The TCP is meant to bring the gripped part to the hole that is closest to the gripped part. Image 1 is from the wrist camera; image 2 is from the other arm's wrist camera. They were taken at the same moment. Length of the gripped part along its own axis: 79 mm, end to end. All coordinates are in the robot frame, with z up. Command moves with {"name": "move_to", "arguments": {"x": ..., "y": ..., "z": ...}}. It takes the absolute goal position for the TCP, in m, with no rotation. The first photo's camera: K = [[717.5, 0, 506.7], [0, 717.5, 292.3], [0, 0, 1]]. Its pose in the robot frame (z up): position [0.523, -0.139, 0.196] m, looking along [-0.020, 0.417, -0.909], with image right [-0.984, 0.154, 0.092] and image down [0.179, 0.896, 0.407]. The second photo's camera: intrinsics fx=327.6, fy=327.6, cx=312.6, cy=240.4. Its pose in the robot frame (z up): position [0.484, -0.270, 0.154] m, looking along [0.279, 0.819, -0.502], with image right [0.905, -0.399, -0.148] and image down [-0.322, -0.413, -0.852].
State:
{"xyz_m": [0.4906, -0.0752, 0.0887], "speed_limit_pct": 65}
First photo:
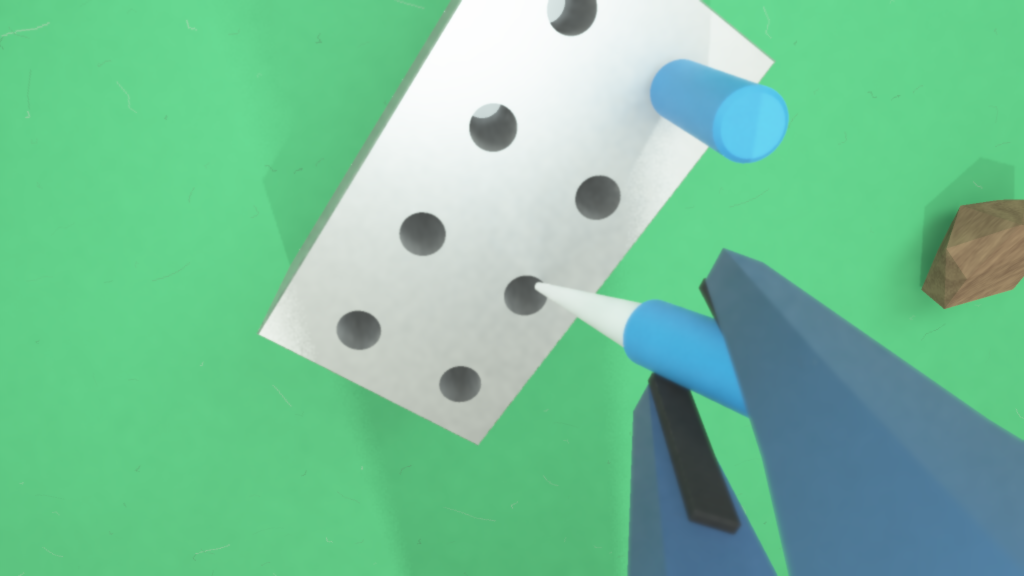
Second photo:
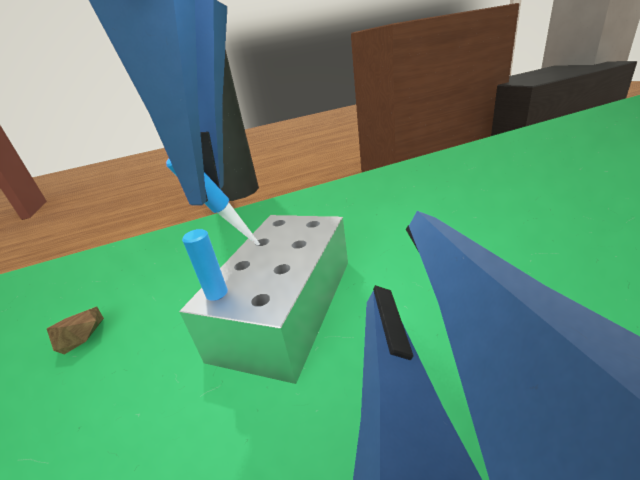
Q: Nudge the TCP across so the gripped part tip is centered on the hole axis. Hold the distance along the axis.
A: {"name": "move_to", "arguments": {"x": 0.4939, "y": -0.0732, "z": 0.0887}}

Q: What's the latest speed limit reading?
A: 65%
